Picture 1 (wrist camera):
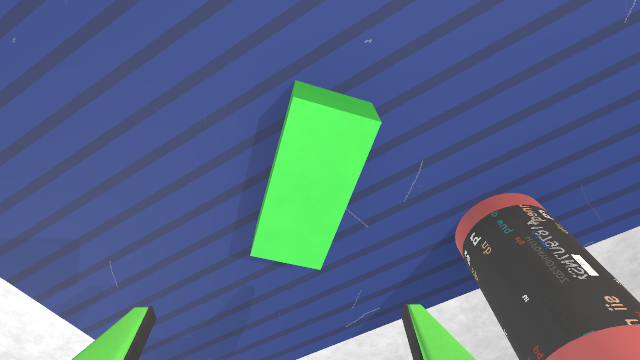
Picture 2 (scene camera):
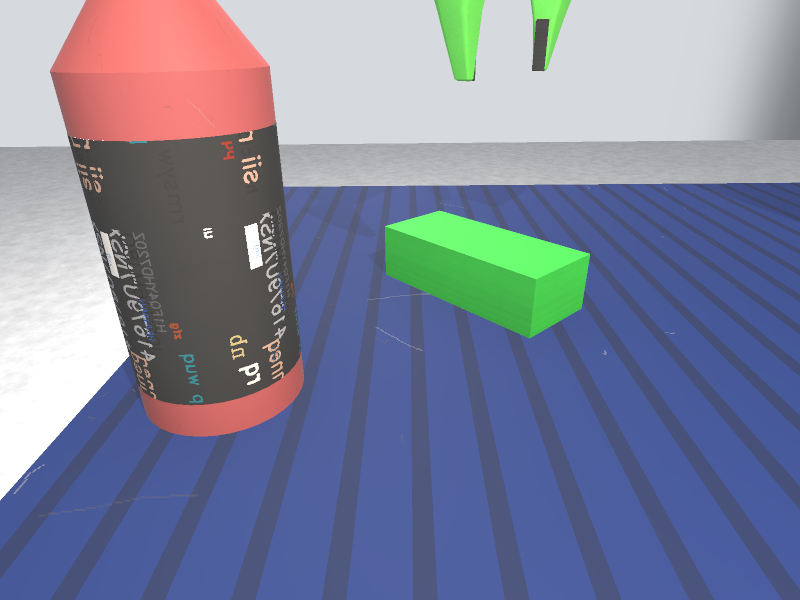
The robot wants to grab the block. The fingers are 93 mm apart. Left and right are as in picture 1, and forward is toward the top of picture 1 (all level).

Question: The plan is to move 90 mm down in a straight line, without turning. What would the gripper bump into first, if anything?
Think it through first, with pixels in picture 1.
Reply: Path of the gripper's tip: (280, 310) to (290, 185)
Height above the table: 120 mm to 30 mm
Nothing is in the way.
Answer: Nothing
